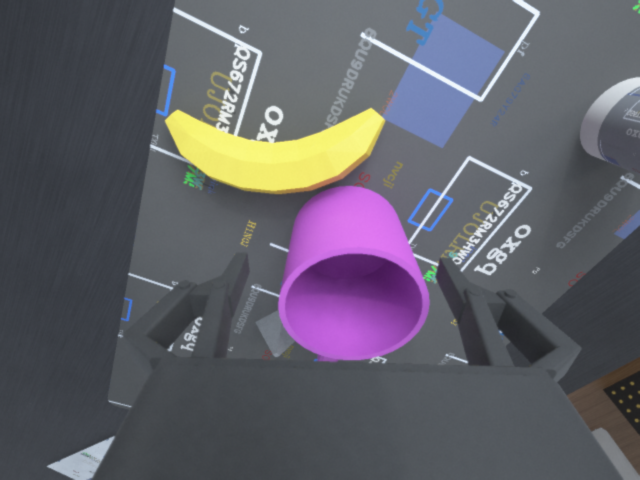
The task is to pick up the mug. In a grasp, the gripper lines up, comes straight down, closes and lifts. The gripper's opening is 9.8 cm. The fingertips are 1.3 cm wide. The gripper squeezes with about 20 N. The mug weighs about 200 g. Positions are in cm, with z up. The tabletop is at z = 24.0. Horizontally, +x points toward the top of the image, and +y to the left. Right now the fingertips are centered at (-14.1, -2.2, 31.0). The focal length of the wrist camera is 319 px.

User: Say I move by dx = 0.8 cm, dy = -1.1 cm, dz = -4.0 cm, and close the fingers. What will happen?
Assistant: It slips out as the fingers close.

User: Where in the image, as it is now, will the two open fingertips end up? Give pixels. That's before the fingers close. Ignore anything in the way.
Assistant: (279, 214) and (439, 218)
